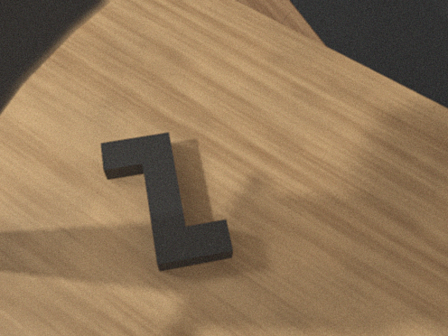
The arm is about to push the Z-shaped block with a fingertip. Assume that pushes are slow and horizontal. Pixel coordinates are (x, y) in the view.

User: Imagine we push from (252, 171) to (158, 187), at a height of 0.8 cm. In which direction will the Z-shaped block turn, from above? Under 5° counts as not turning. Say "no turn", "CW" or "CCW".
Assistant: CCW
